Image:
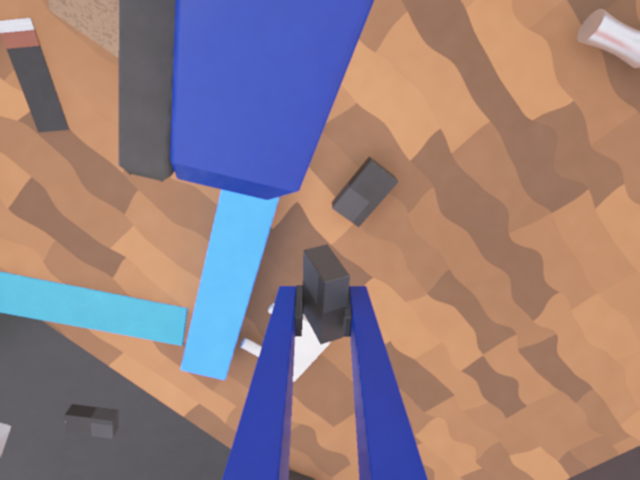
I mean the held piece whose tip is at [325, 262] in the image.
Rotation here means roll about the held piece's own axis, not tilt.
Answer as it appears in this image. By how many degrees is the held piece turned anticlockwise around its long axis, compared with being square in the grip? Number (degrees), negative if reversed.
24
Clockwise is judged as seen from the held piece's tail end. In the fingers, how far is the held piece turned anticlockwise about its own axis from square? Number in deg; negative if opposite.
-24
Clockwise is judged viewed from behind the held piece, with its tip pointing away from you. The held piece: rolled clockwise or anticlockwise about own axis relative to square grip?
Clockwise
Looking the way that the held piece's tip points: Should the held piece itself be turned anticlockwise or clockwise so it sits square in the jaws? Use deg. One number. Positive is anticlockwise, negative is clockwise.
24
